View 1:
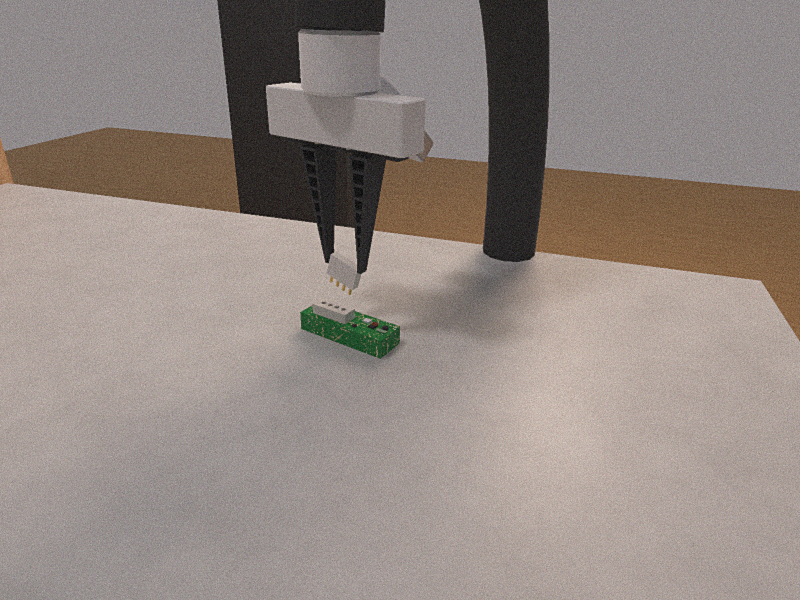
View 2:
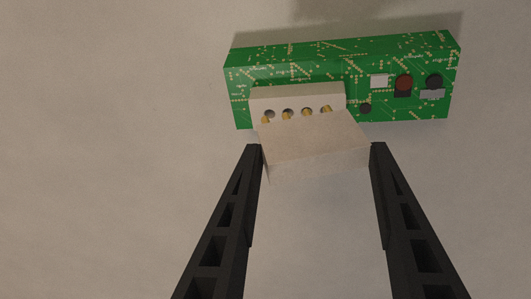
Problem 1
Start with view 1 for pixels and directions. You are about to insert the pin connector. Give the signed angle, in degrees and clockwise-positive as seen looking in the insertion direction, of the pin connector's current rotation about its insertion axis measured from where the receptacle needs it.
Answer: +2°
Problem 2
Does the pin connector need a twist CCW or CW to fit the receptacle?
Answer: It needs a 2° twist CCW.
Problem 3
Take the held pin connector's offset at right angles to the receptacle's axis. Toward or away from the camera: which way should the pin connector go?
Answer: Toward the camera
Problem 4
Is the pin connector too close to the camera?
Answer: No.
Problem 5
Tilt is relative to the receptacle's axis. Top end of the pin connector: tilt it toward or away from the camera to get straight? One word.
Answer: away
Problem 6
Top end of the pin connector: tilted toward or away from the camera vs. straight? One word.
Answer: toward
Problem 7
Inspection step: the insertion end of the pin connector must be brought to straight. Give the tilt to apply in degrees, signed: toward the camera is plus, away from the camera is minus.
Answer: 10°
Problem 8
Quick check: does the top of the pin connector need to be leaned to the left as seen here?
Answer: Yes.
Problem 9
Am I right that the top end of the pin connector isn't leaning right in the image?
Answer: No
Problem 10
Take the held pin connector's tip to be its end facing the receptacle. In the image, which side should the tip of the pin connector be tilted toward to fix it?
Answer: Right
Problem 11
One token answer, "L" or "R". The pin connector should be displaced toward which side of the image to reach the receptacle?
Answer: L
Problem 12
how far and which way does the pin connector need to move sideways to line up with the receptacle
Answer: 6.9 mm left
